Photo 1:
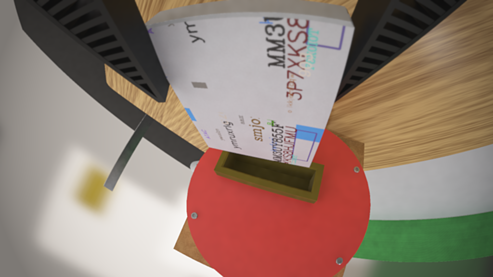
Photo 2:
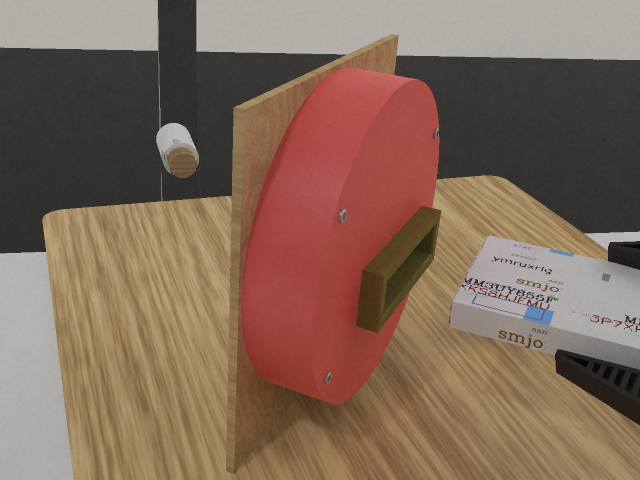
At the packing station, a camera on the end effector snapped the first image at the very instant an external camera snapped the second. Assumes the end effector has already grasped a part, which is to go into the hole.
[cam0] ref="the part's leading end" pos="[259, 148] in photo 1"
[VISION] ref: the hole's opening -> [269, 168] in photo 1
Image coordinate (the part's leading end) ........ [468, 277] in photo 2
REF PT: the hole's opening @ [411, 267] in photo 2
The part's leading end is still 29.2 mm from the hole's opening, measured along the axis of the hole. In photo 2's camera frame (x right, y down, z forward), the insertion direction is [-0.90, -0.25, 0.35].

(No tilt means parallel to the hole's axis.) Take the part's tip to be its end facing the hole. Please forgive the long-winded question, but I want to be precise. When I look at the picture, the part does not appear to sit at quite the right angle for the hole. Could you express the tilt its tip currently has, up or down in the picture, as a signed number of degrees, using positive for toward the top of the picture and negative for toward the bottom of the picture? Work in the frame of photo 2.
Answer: -2°
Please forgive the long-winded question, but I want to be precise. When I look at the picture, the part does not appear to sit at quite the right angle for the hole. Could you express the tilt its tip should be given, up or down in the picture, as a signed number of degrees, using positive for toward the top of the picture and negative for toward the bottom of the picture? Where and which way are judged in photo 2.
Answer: +2°
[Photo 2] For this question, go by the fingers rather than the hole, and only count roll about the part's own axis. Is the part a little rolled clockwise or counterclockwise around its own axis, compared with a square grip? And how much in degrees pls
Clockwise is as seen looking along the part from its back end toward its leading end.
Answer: 16° clockwise
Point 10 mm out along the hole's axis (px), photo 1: [269, 163]
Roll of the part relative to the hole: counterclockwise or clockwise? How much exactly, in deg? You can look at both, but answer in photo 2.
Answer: 4° counterclockwise
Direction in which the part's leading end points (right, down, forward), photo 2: [-0.91, -0.22, 0.35]
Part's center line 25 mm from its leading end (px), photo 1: [256, 128]
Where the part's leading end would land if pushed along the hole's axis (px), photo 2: [416, 263]
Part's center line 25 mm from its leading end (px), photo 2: [515, 289]
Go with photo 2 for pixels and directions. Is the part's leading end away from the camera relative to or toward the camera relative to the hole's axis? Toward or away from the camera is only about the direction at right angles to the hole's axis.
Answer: Away
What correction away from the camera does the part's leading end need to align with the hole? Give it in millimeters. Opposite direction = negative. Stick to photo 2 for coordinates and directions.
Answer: -7.2
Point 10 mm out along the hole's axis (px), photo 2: [429, 272]
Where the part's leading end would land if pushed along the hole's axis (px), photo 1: [261, 164]
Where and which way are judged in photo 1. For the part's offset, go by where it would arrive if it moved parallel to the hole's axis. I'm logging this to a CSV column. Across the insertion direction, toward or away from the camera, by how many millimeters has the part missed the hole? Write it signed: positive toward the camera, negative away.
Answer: -3.8
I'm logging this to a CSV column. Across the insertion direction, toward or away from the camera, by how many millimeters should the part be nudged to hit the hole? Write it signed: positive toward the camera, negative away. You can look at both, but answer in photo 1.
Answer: 3.8
